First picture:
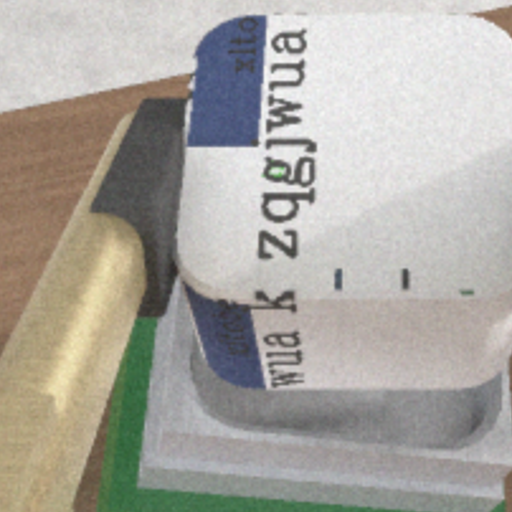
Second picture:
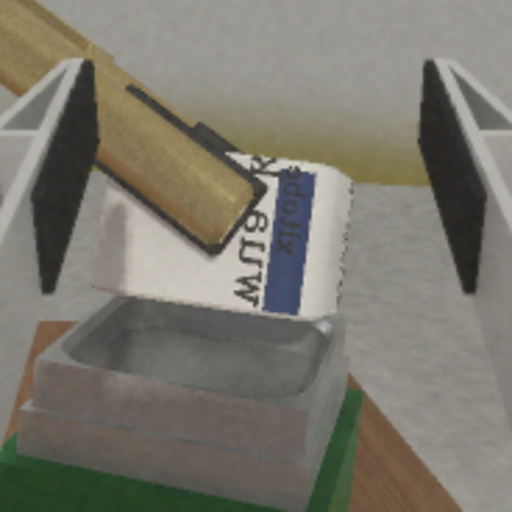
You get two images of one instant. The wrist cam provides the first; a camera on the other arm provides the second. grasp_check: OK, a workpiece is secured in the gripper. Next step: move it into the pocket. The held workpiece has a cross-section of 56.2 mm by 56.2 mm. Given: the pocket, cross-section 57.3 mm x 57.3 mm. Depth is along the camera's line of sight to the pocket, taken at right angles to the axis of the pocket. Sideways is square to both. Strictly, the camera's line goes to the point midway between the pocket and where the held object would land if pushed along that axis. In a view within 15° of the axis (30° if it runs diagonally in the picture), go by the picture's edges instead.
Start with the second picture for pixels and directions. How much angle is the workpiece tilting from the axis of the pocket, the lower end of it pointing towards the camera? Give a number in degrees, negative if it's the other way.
15

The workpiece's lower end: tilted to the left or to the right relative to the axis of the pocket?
Left
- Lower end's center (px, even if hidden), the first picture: [357, 250]
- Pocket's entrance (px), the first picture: [347, 289]
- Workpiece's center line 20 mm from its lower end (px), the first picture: [356, 193]
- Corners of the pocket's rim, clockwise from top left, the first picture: [212, 148], [477, 189], [496, 445], [185, 413]
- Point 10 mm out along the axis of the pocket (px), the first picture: [360, 264]
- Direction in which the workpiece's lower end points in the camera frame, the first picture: [0.00, 0.56, 0.83]
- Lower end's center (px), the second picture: [221, 300]
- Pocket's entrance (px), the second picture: [205, 336]
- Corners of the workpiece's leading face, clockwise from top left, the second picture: [82, 289], [149, 283], [338, 310], [312, 322]
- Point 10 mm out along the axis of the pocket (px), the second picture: [209, 299]
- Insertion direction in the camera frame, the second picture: [-0.10, 0.98, 0.16]
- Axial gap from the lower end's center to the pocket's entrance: 9.9 mm
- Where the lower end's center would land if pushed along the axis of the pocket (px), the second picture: [217, 337]
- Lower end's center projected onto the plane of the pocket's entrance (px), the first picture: [344, 276]

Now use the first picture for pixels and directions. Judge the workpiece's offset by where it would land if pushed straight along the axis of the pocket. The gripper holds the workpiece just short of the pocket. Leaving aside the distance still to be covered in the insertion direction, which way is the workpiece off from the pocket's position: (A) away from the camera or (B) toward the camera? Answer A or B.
A

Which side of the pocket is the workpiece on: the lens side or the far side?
the far side

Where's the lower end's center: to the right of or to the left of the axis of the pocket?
Left

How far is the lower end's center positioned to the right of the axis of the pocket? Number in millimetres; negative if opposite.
-1.7
